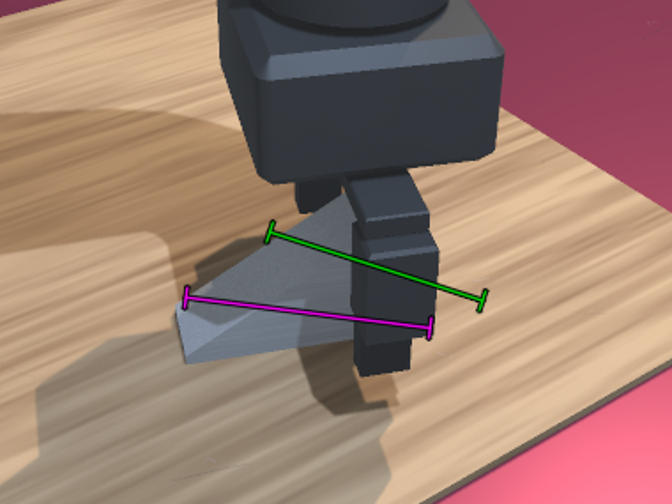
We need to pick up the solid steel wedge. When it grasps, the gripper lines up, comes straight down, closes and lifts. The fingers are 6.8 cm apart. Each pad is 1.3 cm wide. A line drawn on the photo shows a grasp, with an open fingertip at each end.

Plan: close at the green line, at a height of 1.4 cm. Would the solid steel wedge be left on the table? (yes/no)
yes
